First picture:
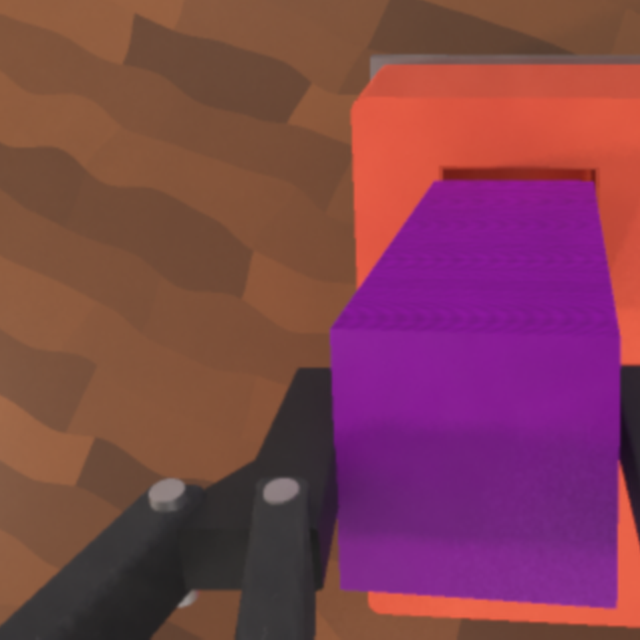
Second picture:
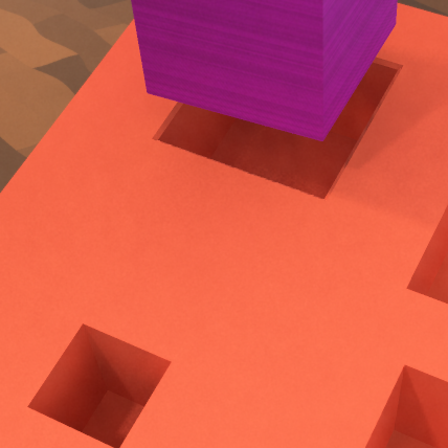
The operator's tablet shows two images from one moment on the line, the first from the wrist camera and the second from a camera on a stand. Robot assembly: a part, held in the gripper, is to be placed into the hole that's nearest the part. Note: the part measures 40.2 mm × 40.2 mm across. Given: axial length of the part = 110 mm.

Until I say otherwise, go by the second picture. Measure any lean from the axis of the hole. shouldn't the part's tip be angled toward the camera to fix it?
no
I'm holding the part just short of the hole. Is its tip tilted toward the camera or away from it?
Toward the camera.
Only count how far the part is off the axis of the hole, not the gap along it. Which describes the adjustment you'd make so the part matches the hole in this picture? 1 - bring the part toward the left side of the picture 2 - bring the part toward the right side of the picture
2
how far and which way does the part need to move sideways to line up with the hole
1 mm right
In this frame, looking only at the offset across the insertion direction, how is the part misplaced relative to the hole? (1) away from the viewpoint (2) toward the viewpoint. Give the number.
1
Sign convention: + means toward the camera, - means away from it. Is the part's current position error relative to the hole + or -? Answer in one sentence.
The error is -.
